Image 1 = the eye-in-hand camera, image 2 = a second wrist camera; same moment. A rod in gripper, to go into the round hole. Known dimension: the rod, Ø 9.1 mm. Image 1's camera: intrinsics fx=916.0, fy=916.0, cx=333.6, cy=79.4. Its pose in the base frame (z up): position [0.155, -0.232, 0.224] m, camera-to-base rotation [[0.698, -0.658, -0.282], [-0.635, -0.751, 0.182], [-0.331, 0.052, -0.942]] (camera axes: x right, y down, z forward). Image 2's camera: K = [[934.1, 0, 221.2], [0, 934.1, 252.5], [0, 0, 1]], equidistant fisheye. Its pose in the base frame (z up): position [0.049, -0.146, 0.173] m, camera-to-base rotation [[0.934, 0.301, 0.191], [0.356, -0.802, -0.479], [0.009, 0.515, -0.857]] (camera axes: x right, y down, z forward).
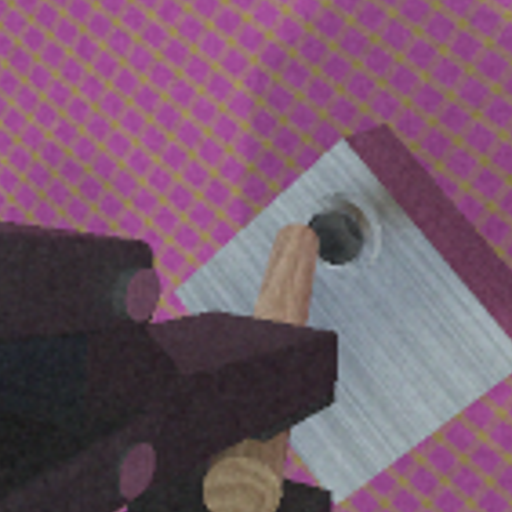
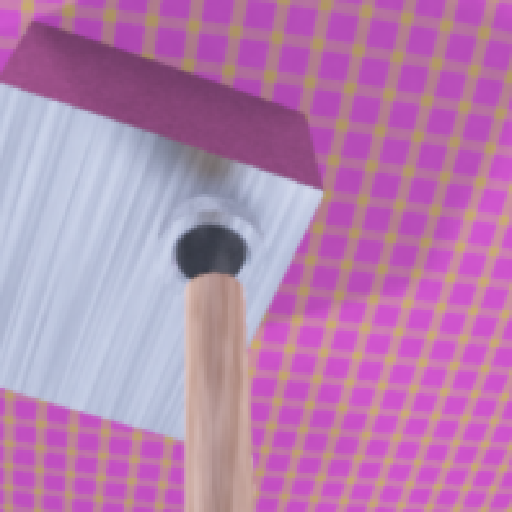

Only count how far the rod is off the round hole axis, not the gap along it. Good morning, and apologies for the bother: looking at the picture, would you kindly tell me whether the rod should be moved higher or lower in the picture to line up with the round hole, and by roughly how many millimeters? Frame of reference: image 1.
Lower, by 2.1 mm

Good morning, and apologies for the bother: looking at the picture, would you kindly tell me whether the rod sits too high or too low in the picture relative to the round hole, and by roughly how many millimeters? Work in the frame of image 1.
Too high, by 2.1 mm

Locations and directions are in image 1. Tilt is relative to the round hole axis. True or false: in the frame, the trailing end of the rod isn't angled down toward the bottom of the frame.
False

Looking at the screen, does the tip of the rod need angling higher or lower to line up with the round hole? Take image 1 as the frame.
Lower

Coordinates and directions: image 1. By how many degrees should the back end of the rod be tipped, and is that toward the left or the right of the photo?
16.9°, toward the left.

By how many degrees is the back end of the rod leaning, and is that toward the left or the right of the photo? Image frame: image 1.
16.9°, toward the right.

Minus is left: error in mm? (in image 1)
-2.7 mm

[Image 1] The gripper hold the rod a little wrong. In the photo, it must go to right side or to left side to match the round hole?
Right side
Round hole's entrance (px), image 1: (334, 239)
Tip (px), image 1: (296, 244)
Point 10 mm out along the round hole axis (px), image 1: (318, 249)
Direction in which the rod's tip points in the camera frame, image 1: [0.04, -0.18, 0.98]
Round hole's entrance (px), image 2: (210, 258)
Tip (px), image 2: (214, 292)
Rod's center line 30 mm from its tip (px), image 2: (219, 470)
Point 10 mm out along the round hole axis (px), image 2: (210, 291)
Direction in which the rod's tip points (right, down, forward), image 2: [-0.02, -0.76, 0.65]
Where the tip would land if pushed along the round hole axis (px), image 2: (214, 241)
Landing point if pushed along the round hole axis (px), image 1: (322, 228)
